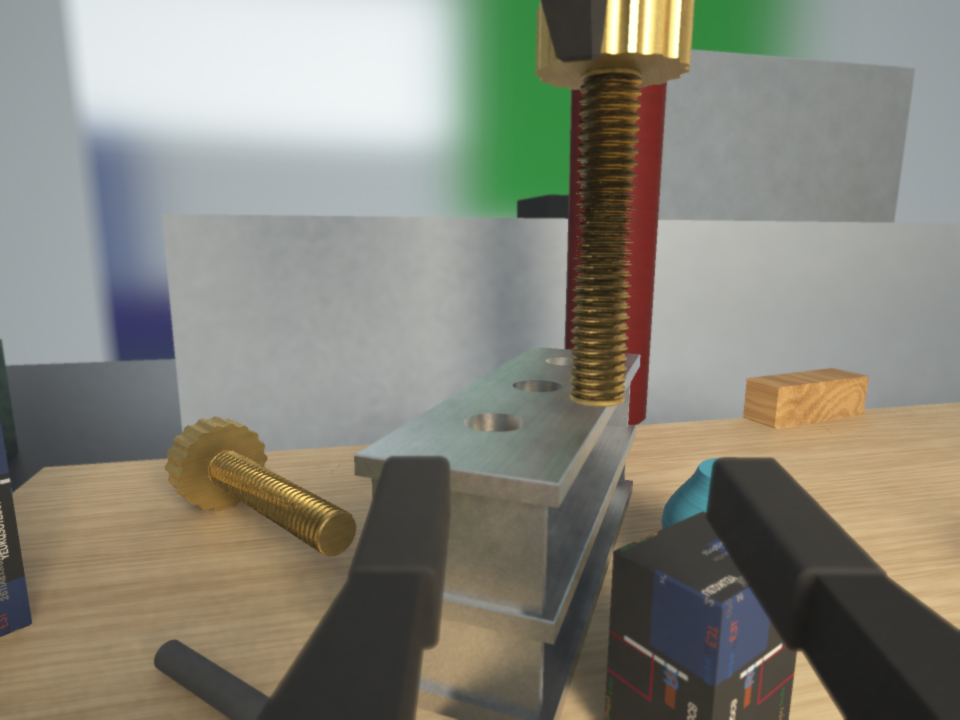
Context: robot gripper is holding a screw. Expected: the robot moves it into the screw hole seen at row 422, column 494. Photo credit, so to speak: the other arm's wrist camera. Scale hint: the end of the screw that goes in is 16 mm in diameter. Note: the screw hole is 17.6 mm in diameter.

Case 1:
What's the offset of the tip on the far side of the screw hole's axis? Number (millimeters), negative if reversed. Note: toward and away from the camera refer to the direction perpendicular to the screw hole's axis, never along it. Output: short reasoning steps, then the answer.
Tip at [596, 399], screw hole at [494, 422]
Gap along the axis ≈ 6.5 mm
Pushed straight in, it lands at [595, 421]
Its miss has a component of 4.2 px away from the camera
Scale that way ≈ 1.04 px/mm
Offset = 4.2 / 1.04 = 4.0 mm
Answer: +4.0
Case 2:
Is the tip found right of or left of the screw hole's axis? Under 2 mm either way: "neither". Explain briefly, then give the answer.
Tip at [596, 399], screw hole at [494, 422]
Gap along the axis ≈ 6.5 mm
Pushed straight in, it lands at [595, 421]
Its miss has a component of 101.0 px right
Scale that way ≈ 3.54 px/mm
Offset = 101.0 / 3.54 = 28.5 mm
Answer: Right
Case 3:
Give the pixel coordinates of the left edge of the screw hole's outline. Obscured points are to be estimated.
[464, 421]
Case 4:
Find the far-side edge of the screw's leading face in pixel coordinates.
[594, 393]
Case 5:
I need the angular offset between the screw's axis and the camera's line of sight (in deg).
75
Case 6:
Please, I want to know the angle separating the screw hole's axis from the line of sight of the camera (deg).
73
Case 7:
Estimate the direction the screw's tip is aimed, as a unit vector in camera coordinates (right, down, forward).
[-0.01, 0.98, 0.20]
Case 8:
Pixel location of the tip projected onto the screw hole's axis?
[494, 400]
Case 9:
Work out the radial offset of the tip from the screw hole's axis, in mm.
28.9
